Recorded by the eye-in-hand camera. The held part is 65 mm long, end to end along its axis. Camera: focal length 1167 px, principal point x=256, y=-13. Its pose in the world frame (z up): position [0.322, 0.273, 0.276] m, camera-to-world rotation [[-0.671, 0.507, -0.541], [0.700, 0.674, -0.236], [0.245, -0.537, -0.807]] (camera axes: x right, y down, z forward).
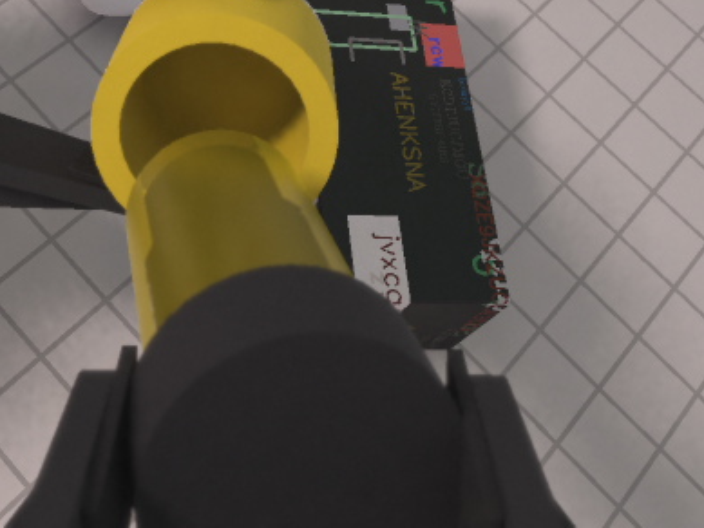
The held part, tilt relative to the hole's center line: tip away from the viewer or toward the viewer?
away
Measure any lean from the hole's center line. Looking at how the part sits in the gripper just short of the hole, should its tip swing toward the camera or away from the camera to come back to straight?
Its tip should swing 5° toward the camera.
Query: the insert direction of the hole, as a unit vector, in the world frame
[-0.67, -0.38, -0.64]
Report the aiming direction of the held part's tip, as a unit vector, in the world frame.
[-0.52, -0.48, -0.71]
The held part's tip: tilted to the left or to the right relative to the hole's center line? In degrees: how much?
left, 10°
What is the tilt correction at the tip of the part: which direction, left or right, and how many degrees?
Right, 10°
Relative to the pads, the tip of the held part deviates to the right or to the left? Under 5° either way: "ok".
left
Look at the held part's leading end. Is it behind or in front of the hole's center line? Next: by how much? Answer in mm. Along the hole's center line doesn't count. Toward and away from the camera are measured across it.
behind, 6.7 mm
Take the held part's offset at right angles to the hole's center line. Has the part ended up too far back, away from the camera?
Yes
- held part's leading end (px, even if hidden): x=215, y=213
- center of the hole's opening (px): x=213, y=133
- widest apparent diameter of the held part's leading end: 163 px
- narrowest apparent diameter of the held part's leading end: 149 px
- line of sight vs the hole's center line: 22°
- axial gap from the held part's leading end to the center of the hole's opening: 13.8 mm
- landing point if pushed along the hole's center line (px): x=221, y=174
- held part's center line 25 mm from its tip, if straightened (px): x=203, y=302
